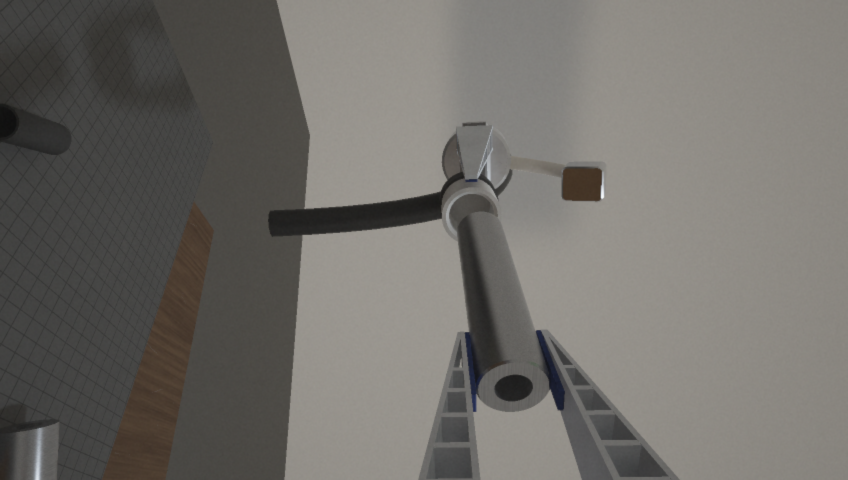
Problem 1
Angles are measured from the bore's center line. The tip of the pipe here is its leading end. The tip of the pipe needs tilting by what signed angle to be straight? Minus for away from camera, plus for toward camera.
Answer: -10°

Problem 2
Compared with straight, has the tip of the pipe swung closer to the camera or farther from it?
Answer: closer

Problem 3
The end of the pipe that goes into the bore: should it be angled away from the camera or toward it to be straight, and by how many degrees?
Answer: Away from the camera, 10°

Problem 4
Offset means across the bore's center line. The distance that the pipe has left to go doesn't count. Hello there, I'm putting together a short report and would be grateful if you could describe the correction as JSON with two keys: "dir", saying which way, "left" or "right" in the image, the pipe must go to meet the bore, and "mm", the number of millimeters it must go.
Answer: {"dir": "left", "mm": 2.5}

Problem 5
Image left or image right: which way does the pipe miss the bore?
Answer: Image right

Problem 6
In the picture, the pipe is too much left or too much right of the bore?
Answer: Too much right
